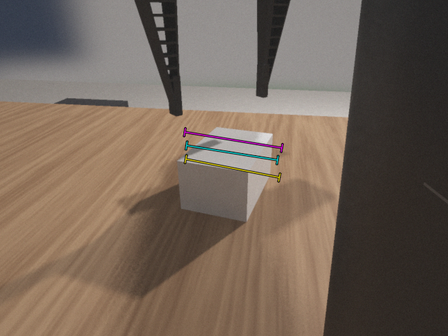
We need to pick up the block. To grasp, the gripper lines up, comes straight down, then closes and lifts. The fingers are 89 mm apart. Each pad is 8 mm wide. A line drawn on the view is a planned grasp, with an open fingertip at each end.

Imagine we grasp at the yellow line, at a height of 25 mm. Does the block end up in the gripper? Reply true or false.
true
